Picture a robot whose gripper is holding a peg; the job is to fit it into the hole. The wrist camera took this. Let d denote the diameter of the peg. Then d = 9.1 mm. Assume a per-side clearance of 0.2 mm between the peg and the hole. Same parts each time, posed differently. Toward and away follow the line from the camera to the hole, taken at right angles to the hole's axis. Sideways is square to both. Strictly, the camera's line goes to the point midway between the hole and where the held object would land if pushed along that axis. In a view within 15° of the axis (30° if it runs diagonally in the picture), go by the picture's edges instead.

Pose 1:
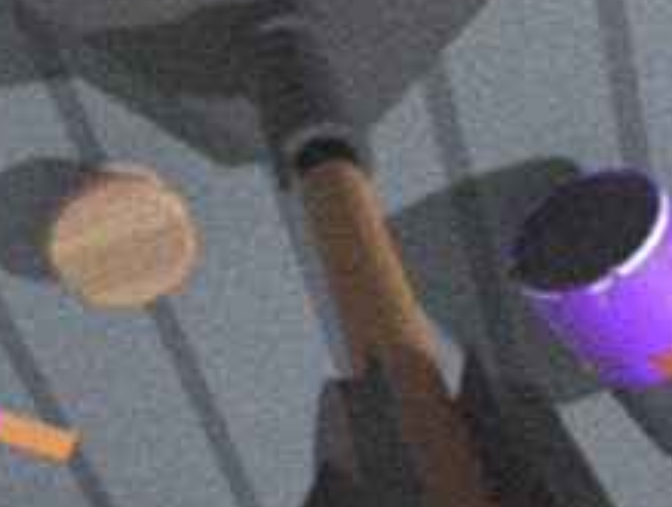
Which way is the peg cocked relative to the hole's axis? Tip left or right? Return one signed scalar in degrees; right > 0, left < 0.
0
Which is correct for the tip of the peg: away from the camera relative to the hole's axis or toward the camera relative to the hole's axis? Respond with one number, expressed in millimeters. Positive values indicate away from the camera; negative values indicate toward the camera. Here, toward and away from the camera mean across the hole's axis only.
0
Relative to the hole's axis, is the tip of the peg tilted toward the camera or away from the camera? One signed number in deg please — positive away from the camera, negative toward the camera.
0
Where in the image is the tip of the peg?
(332,189)

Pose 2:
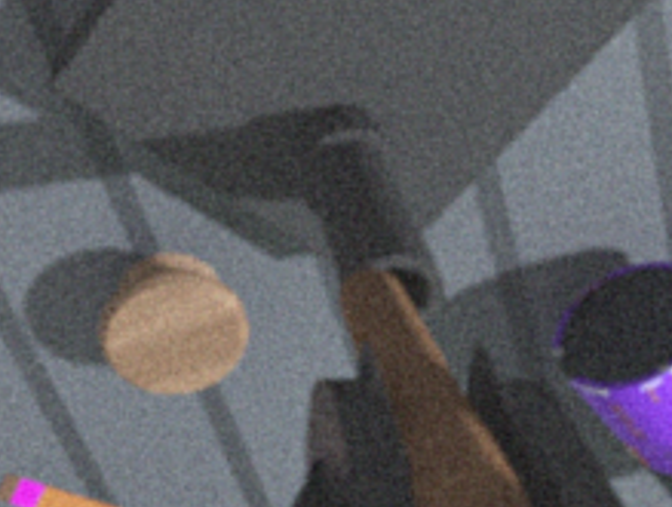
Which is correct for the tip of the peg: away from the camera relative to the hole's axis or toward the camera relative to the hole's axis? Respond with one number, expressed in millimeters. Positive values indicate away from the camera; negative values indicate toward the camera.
-3
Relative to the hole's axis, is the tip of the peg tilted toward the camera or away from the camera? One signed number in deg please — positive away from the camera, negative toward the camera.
+21
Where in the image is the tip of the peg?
(370,298)

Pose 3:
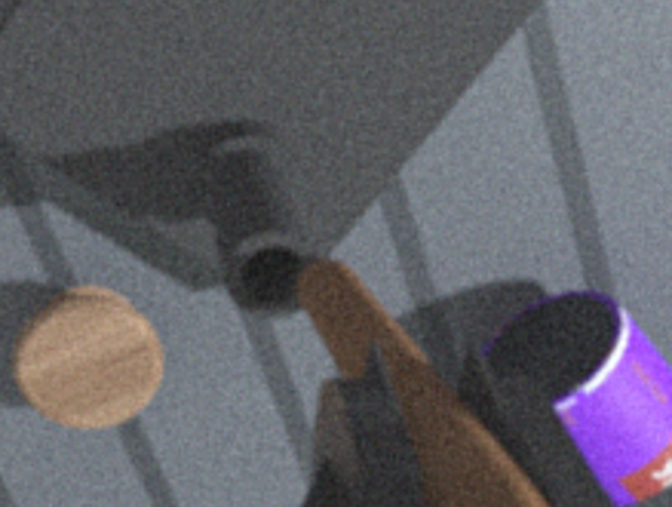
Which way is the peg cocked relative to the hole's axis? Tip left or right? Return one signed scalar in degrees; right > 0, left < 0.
-4
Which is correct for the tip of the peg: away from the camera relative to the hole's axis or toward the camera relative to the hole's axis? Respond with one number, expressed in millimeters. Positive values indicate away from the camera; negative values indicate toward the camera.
+3
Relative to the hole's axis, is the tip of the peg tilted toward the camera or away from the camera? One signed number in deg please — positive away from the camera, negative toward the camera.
+10
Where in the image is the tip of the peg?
(327,288)

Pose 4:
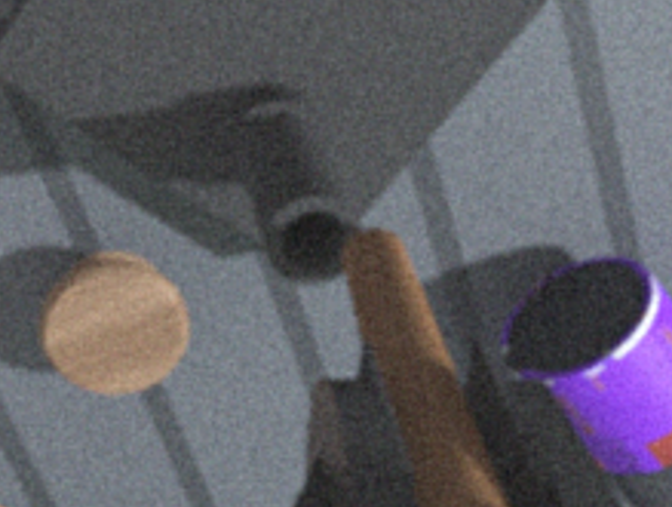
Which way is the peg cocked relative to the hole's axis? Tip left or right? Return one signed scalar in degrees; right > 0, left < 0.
+3
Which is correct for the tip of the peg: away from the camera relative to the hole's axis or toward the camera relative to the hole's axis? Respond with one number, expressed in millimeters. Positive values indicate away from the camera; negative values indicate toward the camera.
+4
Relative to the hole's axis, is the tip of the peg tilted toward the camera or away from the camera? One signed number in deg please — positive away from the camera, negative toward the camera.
+9
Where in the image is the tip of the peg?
(373,257)

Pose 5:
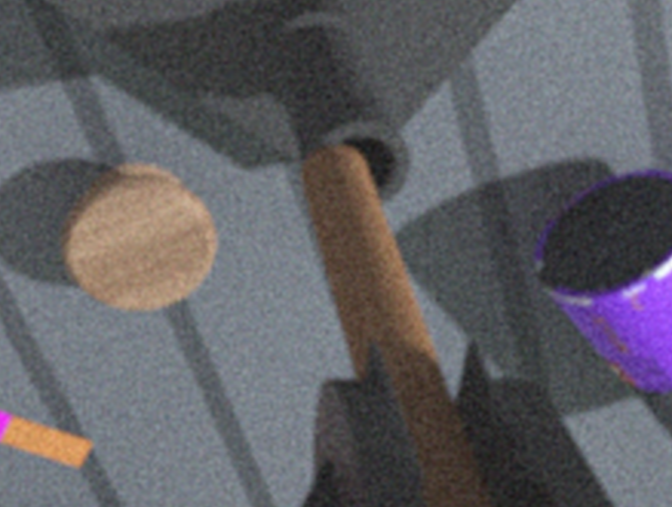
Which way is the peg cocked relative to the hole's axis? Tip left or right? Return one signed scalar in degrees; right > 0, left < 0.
+1
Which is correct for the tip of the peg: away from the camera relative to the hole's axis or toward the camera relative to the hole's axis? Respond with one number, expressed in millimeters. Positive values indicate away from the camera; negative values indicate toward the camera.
-2
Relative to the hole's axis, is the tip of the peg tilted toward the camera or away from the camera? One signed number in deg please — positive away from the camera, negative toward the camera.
-3
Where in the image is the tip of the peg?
(333,174)

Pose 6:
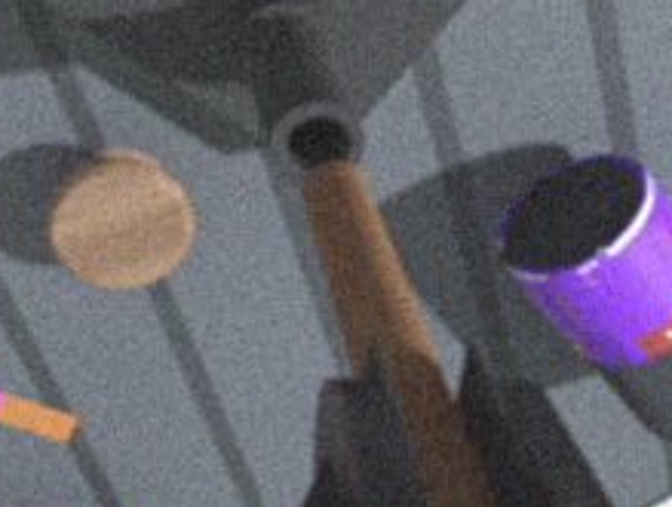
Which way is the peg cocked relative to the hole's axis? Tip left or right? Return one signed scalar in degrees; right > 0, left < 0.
0
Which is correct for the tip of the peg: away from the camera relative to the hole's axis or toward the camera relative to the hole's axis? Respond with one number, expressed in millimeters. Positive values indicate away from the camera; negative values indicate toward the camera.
0
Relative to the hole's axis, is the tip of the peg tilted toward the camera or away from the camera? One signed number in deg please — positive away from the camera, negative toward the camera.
0
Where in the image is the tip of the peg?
(332,189)
